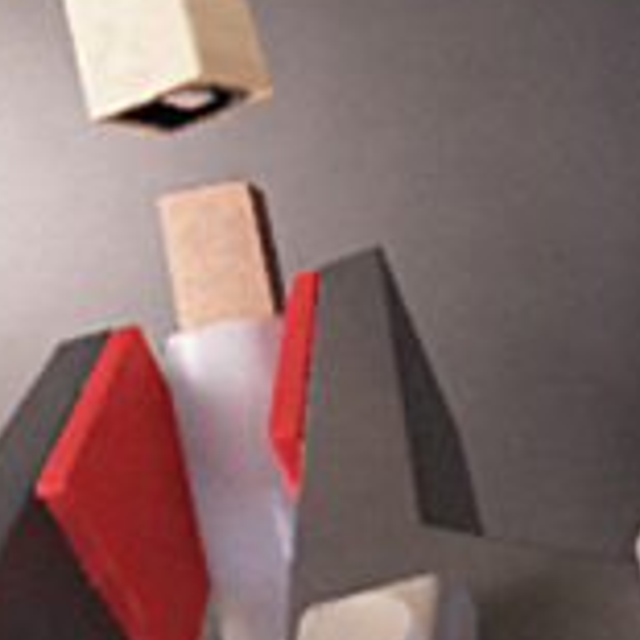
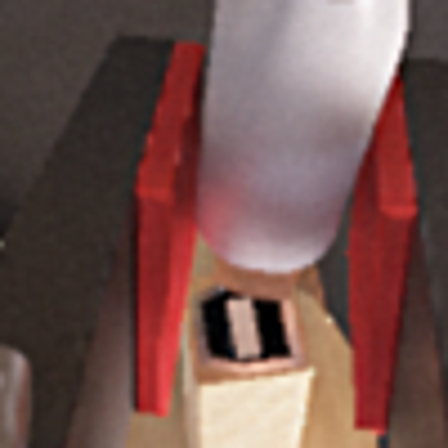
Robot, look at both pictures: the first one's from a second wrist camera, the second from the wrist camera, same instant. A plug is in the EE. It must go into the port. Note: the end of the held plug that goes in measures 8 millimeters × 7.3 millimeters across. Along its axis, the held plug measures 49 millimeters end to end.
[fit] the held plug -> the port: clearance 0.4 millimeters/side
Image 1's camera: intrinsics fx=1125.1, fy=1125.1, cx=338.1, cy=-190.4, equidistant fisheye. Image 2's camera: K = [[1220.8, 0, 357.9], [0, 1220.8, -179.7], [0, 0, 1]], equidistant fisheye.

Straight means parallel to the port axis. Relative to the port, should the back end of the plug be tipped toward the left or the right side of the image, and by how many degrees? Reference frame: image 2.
Toward the left side, 3.5 degrees
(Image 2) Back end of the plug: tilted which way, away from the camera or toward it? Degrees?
Toward the camera, 4.0°
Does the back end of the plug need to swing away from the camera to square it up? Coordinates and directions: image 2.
Yes
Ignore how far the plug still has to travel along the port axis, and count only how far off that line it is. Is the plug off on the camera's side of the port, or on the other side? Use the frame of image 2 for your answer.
the other side
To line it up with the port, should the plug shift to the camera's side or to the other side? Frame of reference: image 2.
the camera's side
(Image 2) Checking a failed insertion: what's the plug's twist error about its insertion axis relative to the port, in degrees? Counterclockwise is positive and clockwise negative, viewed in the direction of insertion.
-13.5°
